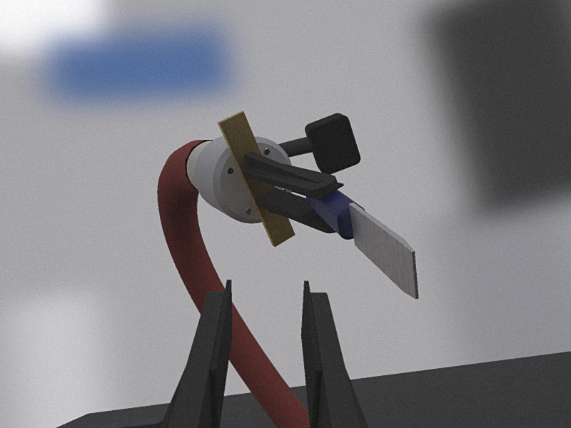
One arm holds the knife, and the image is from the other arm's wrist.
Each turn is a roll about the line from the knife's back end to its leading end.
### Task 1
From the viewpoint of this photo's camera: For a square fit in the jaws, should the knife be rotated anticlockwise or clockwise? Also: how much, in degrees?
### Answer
11° anticlockwise
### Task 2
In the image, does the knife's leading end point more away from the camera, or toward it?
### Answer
toward
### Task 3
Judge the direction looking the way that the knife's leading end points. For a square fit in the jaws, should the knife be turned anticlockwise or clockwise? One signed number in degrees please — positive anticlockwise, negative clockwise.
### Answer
-11
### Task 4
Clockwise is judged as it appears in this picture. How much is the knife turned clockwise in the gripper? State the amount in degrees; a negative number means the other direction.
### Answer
11
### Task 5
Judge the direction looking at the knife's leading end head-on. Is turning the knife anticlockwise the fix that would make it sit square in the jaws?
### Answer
yes
